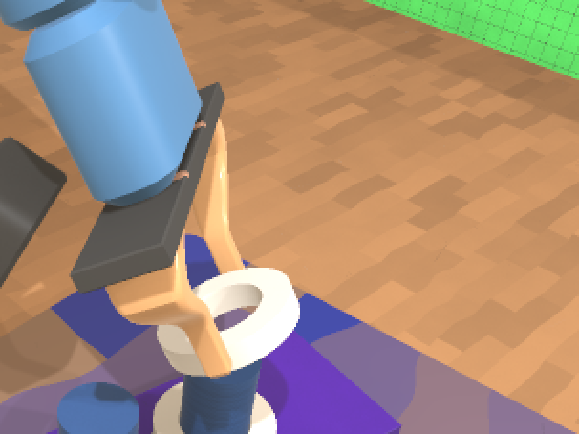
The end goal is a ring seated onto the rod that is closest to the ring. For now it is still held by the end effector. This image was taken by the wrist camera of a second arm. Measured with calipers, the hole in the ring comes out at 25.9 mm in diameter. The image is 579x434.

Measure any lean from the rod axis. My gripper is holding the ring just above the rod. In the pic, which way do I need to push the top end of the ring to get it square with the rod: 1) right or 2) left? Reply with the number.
1

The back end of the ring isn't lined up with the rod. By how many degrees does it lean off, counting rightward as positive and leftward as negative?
-27.7°

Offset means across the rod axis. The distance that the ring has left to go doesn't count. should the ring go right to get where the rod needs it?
no

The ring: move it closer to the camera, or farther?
Farther

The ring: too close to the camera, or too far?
Too close

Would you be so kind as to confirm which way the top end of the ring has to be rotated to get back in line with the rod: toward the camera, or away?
Toward

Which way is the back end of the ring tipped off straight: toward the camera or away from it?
The back end is tipped away from the camera.
